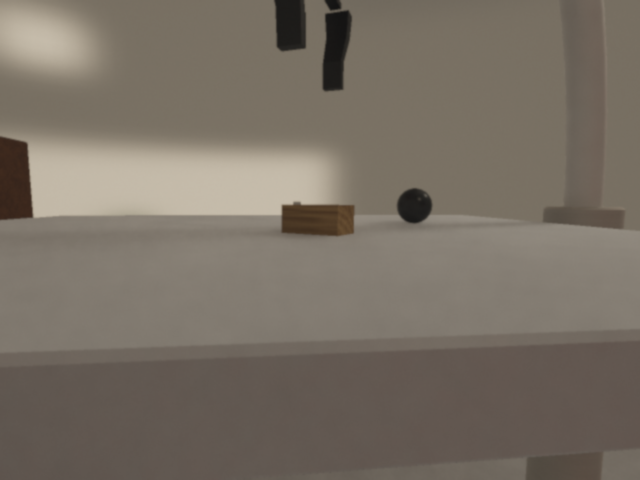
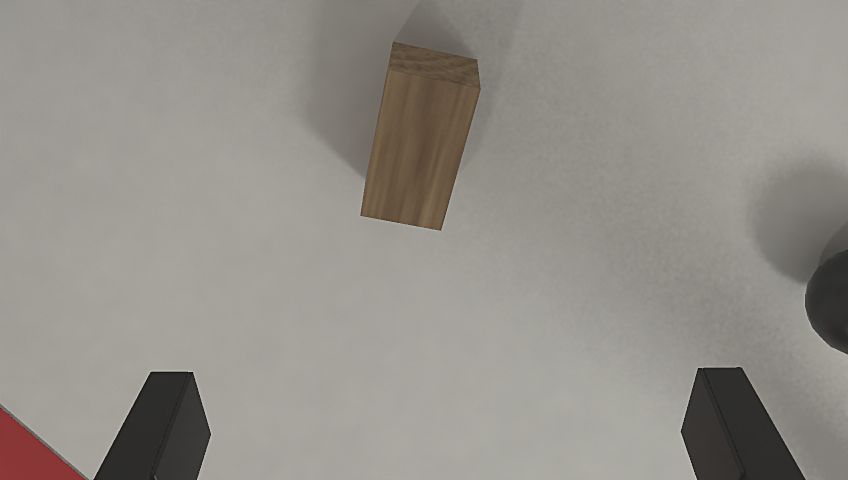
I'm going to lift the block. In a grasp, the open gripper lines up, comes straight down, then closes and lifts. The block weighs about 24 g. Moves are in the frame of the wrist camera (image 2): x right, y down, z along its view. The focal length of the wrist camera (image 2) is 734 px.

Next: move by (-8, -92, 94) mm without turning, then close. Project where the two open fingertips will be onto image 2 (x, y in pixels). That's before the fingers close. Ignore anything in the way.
(264, 65) and (563, 60)

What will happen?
It's held firmly, and lifts cleanly.

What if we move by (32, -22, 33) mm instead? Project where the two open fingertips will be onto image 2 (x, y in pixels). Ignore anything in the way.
(370, 286) and (770, 282)

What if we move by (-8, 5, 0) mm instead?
(164, 426) and (649, 424)
